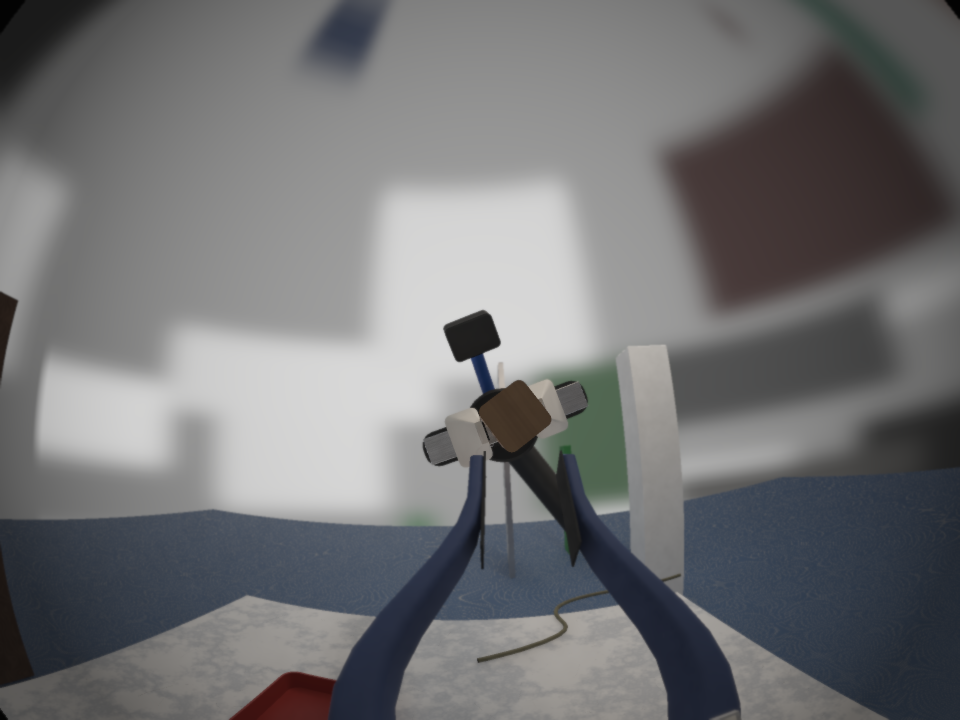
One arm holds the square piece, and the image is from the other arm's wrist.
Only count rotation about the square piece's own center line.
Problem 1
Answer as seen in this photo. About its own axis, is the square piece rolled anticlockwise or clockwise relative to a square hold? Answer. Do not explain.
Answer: Anticlockwise
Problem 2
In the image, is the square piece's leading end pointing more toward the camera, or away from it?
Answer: Toward
